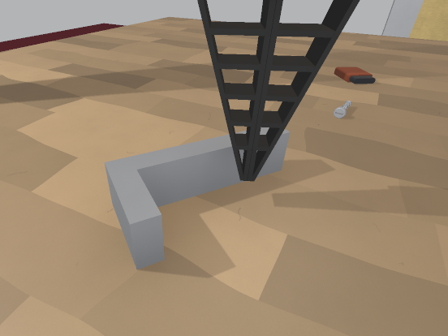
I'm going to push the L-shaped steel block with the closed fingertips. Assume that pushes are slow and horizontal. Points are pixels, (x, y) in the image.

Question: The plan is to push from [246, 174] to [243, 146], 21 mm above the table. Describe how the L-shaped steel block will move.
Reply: It slides, and turns counterclockwise by about 15° (seen from above).

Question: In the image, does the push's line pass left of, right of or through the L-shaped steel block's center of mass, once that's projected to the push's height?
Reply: Right of it

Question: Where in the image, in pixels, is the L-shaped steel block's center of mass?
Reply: [190, 176]
